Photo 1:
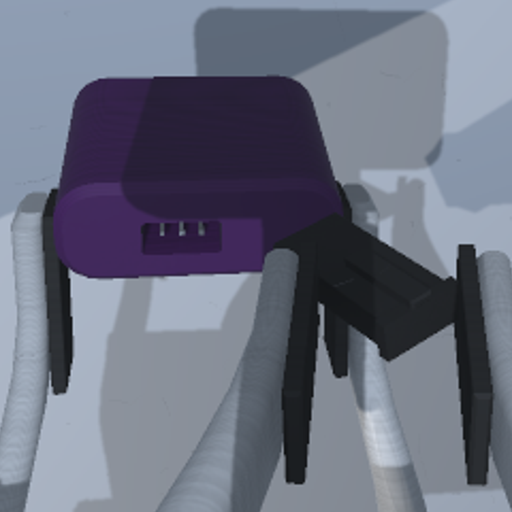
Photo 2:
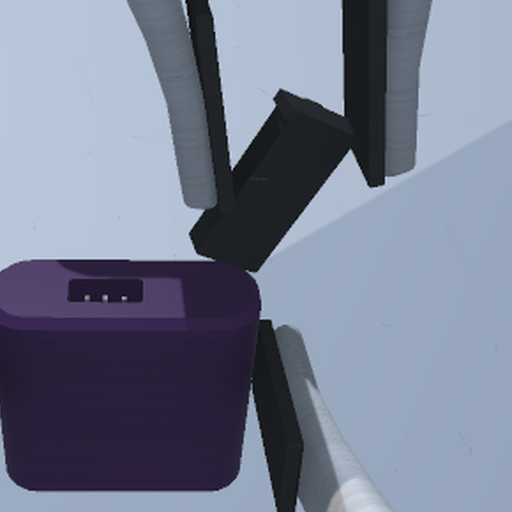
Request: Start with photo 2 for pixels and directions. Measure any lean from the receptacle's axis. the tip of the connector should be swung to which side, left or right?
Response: right

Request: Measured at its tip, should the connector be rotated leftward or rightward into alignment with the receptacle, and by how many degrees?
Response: Rightward, 28°

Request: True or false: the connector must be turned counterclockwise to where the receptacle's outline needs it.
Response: False

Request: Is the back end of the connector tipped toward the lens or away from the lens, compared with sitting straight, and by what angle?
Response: Away from the lens, 6°

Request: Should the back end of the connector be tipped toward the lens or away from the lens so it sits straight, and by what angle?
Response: Toward the lens, 6°

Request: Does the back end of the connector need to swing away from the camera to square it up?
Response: No

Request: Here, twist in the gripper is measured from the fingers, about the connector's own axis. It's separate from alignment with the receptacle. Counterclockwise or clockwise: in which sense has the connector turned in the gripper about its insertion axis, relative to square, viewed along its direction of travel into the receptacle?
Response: Counterclockwise

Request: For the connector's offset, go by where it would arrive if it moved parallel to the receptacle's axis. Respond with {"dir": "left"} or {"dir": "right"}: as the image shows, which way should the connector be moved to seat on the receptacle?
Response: {"dir": "left"}

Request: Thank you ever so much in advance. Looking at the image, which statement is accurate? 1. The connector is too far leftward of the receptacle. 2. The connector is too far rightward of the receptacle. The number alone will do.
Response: 2

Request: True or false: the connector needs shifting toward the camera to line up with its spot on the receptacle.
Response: True
